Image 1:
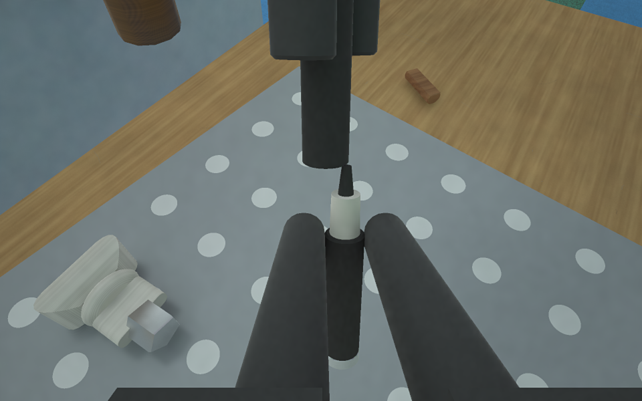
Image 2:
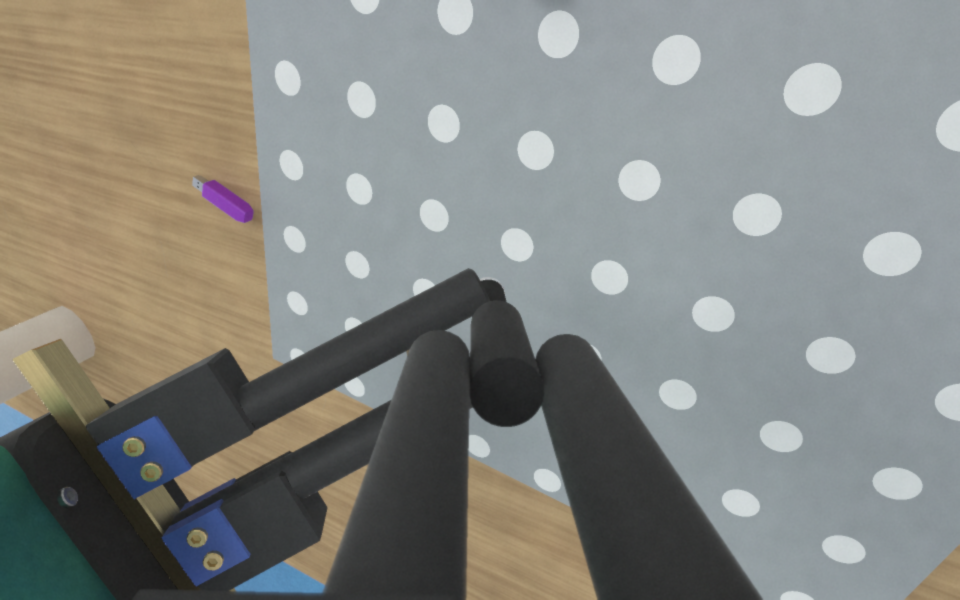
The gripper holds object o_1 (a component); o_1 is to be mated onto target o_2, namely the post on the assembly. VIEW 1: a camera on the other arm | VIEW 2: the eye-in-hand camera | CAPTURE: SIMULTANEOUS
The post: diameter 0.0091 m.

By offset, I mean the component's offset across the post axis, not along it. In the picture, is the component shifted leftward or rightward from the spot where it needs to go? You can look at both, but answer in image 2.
It's shifted rightward.

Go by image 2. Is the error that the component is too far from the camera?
No

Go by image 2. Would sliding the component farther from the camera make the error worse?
No
